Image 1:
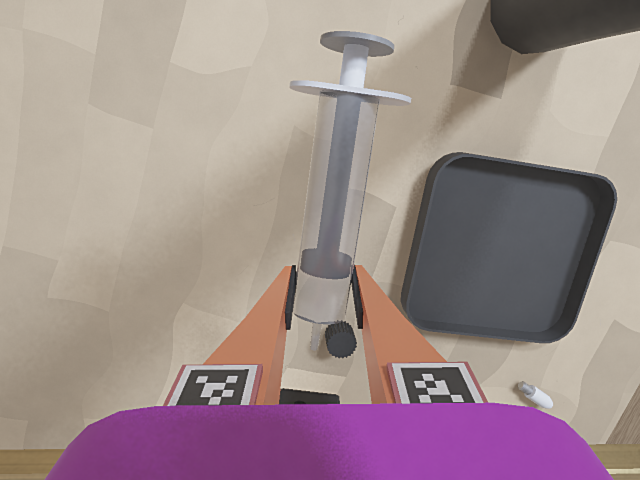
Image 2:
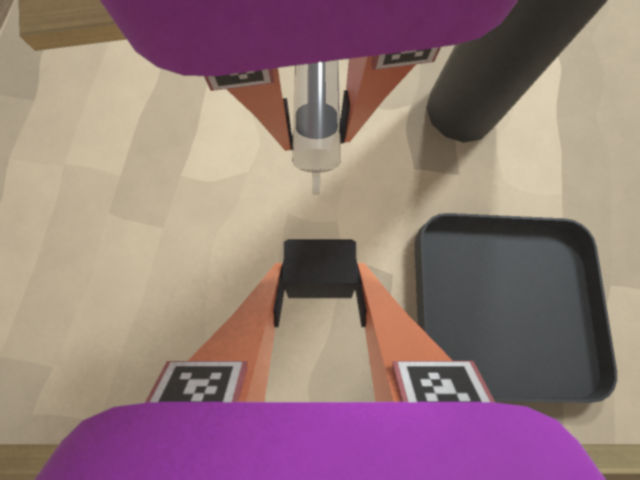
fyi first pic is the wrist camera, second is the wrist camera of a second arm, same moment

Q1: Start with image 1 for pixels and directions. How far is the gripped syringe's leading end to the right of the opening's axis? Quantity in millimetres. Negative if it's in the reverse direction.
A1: +2.2

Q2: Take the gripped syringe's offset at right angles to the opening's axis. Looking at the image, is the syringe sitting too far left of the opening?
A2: No
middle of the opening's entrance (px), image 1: (300,404)
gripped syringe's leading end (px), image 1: (313,348)
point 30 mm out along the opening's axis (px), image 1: (310,332)
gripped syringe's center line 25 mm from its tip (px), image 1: (322,285)
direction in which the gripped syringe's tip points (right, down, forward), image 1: [-0.13, 0.97, 0.21]
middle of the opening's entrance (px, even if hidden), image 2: (310,250)
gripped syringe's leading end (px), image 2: (316,193)
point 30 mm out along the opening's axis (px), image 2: (310,179)
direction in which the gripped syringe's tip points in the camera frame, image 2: [0.00, 0.95, -0.32]
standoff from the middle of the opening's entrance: 23.7 mm
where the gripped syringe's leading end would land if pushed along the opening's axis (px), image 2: (316,250)
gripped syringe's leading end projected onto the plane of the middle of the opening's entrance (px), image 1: (305,404)

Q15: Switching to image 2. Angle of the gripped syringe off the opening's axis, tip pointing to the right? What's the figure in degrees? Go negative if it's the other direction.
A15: 0.0
